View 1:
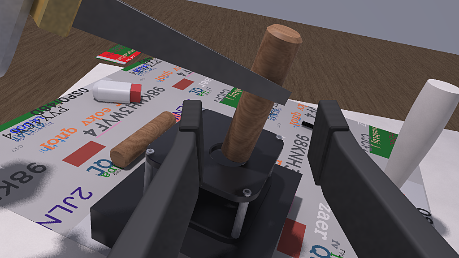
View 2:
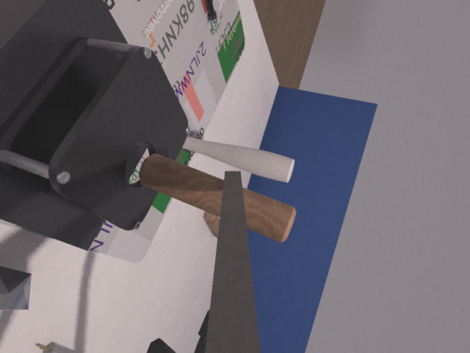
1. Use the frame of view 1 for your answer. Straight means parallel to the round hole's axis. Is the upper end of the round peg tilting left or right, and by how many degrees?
Right, 8 degrees
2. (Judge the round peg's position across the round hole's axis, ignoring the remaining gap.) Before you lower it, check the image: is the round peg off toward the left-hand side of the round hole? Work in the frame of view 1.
No
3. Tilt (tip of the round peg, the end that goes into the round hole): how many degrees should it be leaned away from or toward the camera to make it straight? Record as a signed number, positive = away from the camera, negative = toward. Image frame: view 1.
-4°
